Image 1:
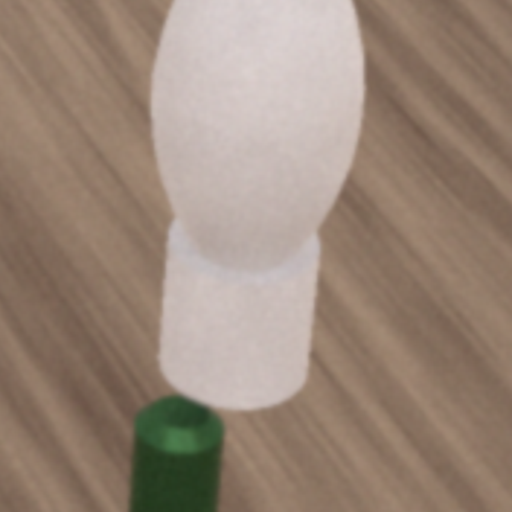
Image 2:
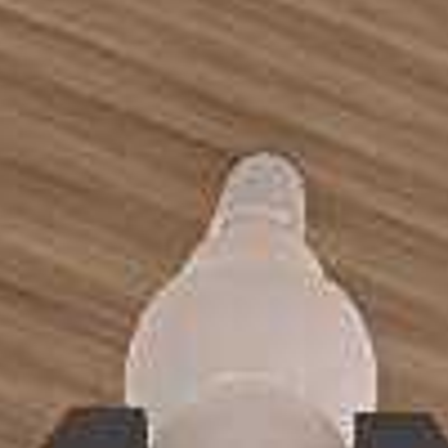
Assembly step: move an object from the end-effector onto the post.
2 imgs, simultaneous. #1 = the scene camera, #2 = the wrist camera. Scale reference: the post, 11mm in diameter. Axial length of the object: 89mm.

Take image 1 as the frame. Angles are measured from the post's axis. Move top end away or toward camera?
away
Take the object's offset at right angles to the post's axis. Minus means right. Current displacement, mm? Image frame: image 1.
-5.8 mm
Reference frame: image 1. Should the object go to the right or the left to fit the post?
It should go to the left.
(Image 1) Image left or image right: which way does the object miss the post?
Image right
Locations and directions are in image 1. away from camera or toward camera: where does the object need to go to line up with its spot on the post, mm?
toward camera, 4.2 mm
